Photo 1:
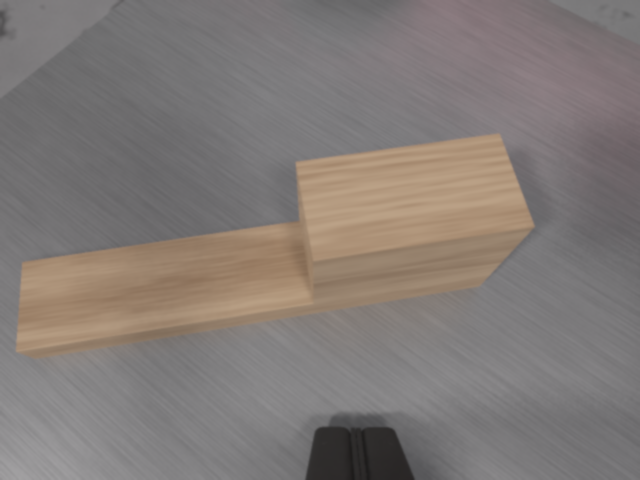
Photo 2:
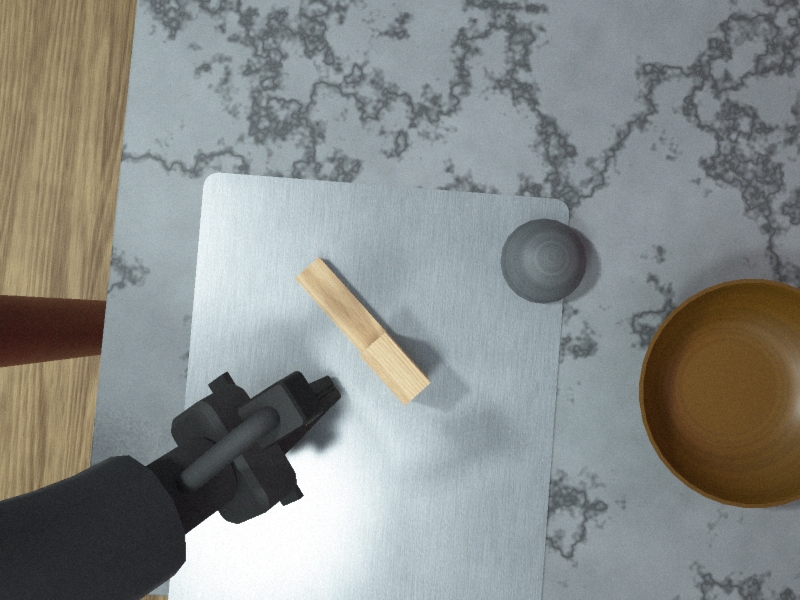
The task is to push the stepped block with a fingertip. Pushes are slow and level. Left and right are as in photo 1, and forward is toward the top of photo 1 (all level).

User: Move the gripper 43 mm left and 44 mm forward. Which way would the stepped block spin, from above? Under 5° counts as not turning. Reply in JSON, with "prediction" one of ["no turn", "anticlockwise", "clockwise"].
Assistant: {"prediction": "clockwise"}

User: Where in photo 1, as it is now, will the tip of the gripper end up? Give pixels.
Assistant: (202, 279)
